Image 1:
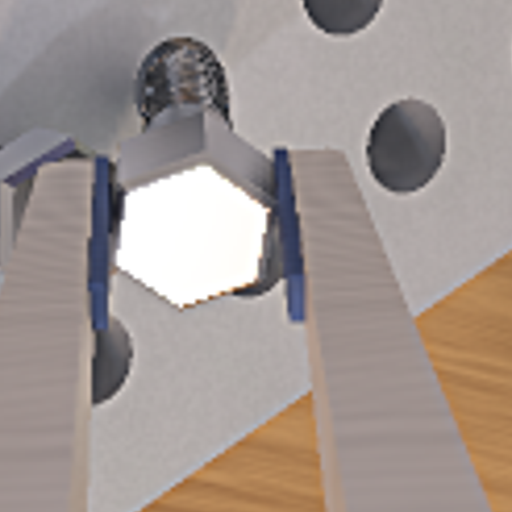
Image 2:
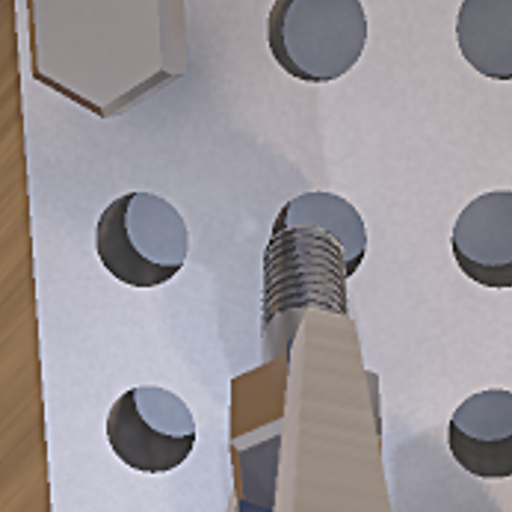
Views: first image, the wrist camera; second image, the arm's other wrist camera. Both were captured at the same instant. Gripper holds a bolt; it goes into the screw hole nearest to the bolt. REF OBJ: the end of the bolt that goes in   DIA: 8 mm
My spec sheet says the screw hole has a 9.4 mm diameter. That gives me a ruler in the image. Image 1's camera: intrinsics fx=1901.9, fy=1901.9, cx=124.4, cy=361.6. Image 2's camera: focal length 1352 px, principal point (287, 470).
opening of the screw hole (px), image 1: (180, 88)
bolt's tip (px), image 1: (186, 87)
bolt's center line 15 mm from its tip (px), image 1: (189, 162)
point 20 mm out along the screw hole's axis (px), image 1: (294, 114)
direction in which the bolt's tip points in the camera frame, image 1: [0.01, -0.54, 0.84]
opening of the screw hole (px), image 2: (318, 240)
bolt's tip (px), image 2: (304, 255)
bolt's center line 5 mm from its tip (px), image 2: (304, 289)
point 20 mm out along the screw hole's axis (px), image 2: (299, 272)
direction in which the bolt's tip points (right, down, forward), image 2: [0.00, -0.76, 0.65]
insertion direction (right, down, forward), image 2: [0.10, -0.30, 0.95]
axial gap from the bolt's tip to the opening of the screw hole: 4 mm
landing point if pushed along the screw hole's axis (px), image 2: (307, 249)
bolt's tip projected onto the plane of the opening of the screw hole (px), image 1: (167, 83)
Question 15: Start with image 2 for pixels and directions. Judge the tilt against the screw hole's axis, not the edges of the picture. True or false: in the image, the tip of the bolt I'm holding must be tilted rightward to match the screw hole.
True
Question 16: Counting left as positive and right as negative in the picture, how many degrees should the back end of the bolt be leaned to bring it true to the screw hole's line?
5°
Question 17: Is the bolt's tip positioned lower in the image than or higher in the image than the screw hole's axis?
lower
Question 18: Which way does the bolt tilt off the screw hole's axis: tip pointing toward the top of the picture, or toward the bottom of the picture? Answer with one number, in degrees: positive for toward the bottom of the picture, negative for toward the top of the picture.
-32
